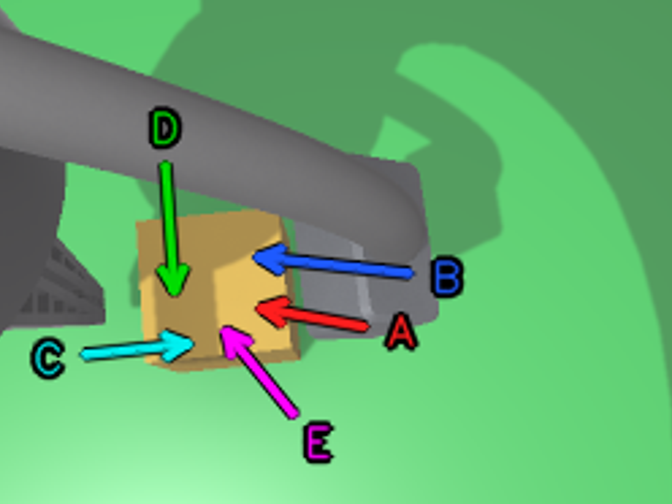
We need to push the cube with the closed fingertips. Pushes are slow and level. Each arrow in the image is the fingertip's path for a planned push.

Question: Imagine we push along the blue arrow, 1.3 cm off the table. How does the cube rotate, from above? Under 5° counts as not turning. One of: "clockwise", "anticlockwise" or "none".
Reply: anticlockwise
